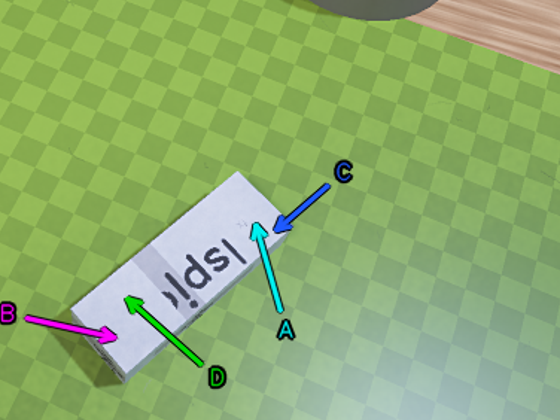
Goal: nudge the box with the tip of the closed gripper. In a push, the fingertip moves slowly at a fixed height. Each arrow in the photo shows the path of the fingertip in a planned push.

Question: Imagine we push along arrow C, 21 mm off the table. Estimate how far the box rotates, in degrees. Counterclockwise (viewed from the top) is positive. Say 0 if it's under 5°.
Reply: 0
